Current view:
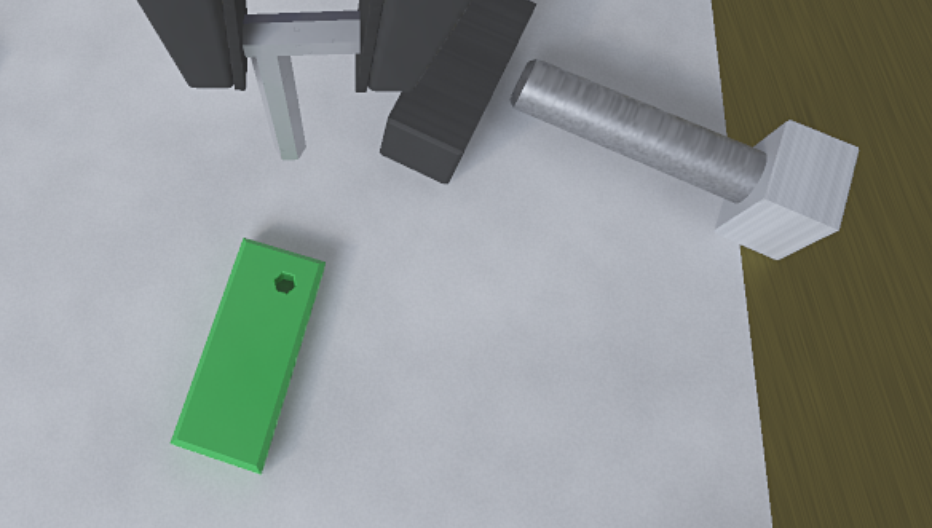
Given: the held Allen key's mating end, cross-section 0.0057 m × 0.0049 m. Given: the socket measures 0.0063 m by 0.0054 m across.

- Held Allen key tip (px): [290, 148]
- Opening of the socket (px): [285, 282]
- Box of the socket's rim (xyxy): [274, 272, 295, 293]
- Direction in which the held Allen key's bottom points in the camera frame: [0.09, 0.38, 0.92]
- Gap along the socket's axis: 81.7 mm
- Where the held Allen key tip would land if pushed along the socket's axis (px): [292, 274]
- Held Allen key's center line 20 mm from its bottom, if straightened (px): [289, 92]

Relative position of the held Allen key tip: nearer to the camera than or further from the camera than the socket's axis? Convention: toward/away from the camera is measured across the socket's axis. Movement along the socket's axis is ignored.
Further

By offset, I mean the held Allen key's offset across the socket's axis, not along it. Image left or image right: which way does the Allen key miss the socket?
Image right

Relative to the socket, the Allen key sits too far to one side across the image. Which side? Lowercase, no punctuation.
right

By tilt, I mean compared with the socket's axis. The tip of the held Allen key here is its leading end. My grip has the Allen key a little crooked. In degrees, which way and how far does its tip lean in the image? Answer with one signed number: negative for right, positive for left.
-5°

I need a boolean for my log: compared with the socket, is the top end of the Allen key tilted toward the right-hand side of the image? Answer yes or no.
no

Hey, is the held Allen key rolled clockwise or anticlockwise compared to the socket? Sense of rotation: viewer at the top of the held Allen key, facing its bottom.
Anticlockwise
